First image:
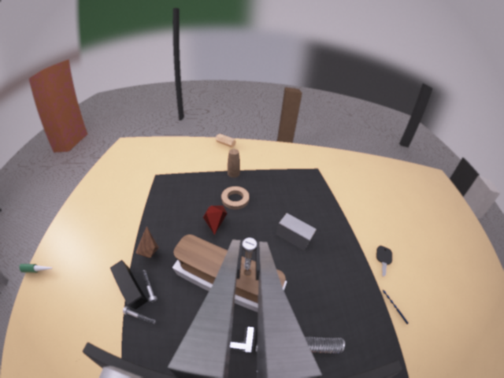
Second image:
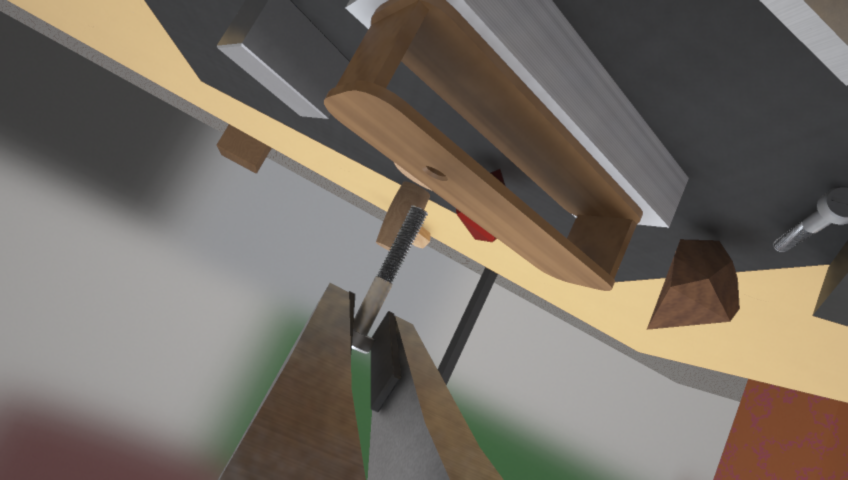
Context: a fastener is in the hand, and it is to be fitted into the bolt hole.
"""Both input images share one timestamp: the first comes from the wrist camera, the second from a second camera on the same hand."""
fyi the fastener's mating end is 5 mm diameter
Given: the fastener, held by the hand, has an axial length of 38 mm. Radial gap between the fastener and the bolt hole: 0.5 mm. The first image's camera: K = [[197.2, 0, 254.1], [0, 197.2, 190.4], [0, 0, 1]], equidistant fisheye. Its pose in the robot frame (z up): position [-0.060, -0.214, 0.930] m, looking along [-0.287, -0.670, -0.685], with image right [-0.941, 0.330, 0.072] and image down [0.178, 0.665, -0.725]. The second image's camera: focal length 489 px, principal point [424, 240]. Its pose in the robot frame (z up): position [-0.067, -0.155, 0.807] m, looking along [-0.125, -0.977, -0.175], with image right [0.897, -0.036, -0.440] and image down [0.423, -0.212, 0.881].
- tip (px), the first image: [247, 267]
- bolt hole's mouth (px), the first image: [247, 272]
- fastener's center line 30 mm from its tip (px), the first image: [249, 249]
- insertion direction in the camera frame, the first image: [-0.07, 0.73, 0.68]
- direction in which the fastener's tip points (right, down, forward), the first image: [-0.07, 0.73, 0.68]
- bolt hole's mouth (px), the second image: [434, 173]
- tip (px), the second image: [420, 209]
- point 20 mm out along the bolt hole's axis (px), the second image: [400, 240]
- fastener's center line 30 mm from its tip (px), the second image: [366, 314]
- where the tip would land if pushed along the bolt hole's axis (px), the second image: [437, 175]
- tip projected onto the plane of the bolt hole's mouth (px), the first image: [246, 271]

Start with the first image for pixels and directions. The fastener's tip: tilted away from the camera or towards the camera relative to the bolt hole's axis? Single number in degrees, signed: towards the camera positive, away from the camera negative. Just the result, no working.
0

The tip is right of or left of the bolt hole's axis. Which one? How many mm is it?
left, 1.0 mm

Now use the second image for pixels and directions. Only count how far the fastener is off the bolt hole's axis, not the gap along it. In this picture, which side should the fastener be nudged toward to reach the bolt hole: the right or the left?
It should be nudged toward the left.

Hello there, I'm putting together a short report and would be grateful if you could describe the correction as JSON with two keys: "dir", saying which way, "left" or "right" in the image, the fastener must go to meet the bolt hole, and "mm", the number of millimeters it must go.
{"dir": "left", "mm": 0.9}
